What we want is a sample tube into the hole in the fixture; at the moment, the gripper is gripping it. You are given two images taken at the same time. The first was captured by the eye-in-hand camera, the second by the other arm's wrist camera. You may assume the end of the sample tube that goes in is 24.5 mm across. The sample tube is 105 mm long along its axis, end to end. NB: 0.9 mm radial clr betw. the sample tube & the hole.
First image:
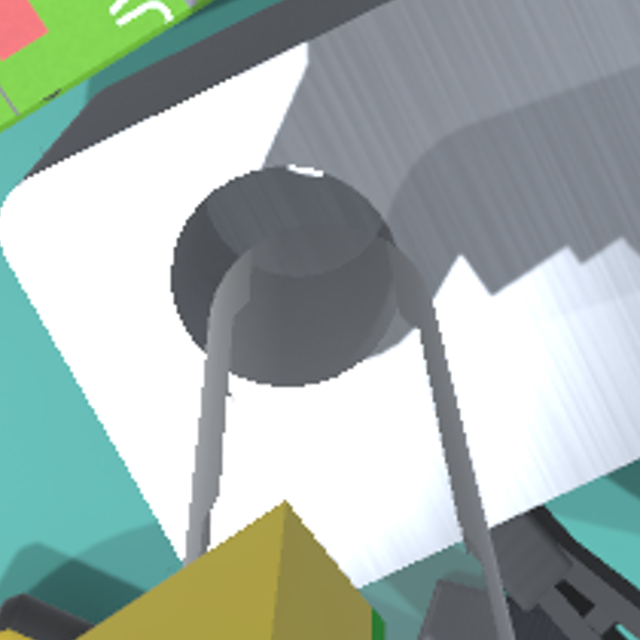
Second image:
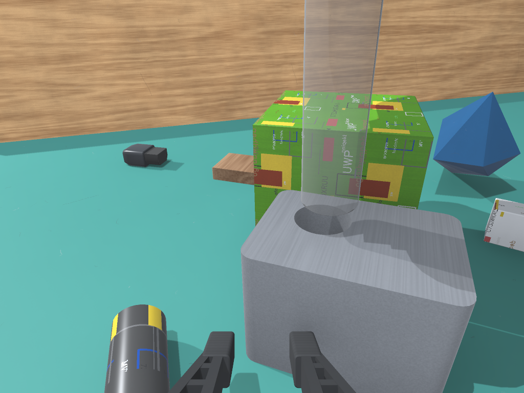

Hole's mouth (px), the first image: (286, 279)
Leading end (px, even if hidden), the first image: (323, 328)
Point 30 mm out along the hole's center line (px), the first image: (275, 364)
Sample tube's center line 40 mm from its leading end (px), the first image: (334, 504)
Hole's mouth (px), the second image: (322, 218)
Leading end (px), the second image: (329, 201)
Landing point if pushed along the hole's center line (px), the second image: (327, 224)
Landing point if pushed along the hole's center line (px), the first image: (324, 296)

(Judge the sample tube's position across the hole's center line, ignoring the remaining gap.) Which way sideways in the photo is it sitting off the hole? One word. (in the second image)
right

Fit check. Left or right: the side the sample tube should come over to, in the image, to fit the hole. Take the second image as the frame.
Left

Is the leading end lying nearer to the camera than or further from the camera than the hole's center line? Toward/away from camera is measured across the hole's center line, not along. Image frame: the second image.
Nearer

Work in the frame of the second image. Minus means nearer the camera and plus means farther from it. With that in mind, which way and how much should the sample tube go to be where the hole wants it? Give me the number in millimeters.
+4.2 mm

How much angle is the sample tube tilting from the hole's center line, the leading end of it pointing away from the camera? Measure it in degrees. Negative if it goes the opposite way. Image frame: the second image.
5

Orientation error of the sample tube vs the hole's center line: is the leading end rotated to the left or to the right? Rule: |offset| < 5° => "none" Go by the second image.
none

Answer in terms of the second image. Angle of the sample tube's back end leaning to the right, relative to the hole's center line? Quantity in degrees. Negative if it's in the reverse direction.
-1
